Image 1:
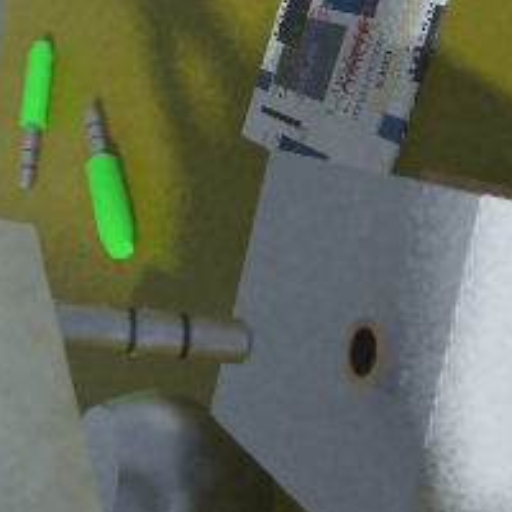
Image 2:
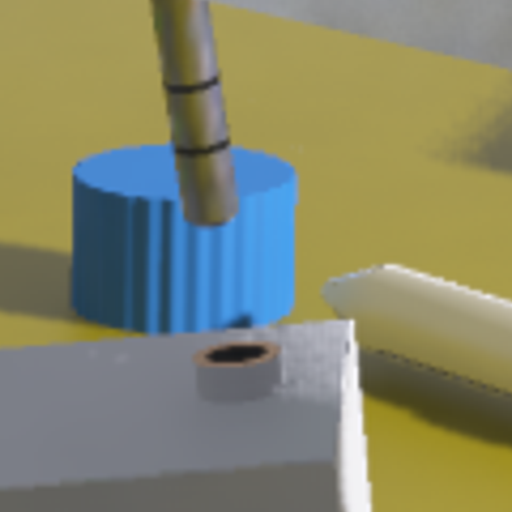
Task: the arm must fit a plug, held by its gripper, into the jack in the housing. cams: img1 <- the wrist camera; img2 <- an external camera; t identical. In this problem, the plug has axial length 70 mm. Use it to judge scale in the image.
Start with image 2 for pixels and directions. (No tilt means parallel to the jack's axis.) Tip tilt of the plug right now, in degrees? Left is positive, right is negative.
-2.8°
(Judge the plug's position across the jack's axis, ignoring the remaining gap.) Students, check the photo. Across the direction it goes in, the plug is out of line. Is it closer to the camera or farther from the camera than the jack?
Closer
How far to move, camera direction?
2 mm away from the camera.
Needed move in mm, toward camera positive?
-2 mm
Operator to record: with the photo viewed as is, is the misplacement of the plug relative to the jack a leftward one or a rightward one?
Leftward
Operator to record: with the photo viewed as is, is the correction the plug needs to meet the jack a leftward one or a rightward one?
Rightward
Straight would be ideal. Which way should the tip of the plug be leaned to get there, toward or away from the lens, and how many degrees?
Toward the lens, 6.8°
